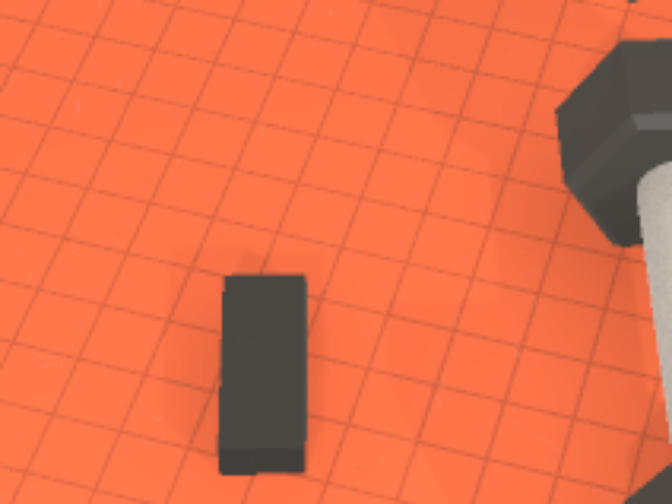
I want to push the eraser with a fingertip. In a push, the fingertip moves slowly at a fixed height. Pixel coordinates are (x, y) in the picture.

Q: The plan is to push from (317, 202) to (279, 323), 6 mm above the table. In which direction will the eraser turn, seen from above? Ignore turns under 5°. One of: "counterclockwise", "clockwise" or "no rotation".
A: no rotation

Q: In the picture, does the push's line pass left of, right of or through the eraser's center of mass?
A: Through it

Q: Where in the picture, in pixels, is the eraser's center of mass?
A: (264, 372)
